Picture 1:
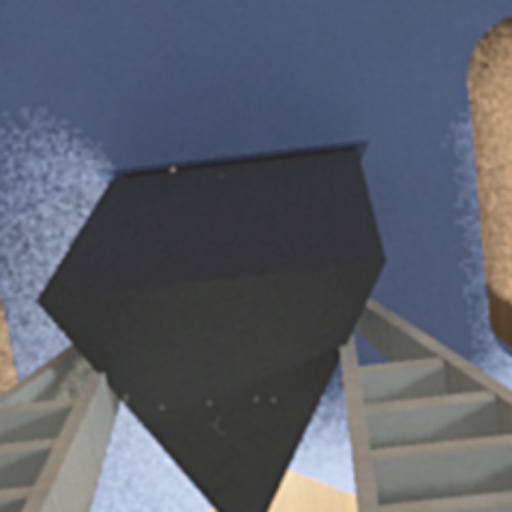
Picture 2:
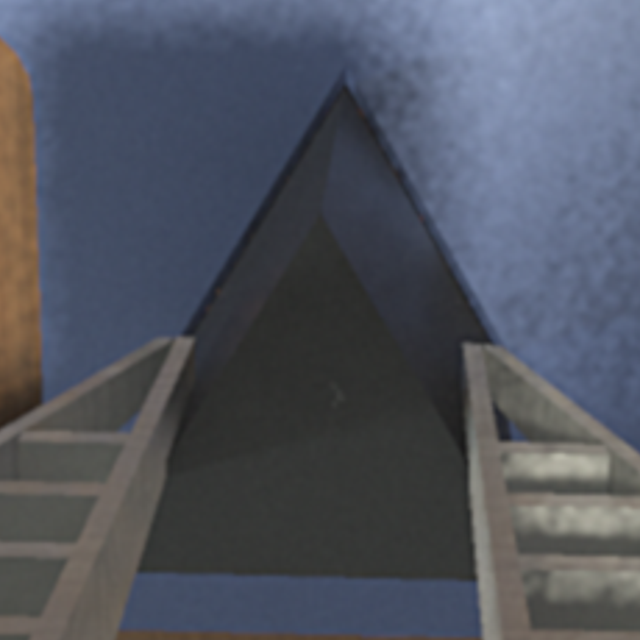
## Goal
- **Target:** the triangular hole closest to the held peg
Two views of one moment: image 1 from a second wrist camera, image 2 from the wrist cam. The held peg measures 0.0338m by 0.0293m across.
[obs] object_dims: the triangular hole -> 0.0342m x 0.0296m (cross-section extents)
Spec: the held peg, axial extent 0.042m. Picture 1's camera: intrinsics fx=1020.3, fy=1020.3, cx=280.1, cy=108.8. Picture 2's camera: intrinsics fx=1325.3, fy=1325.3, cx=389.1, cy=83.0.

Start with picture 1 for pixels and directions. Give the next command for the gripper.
It's lined up and straight, so slide it straight in.
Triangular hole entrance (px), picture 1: (243, 231)
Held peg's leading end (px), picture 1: (243, 231)
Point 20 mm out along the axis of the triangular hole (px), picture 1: (235, 288)
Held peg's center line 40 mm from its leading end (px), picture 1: (225, 364)
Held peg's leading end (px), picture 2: (342, 266)
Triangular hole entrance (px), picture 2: (342, 265)
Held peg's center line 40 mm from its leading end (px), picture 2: (319, 446)
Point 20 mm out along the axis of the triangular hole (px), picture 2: (334, 338)
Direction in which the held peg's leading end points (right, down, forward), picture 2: [0.01, -0.21, 0.98]
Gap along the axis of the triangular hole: 0 mm
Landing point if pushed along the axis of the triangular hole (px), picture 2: (342, 265)
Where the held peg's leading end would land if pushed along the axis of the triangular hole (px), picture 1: (243, 231)

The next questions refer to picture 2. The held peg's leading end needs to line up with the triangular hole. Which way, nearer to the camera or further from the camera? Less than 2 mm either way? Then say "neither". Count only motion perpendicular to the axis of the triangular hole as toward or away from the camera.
neither
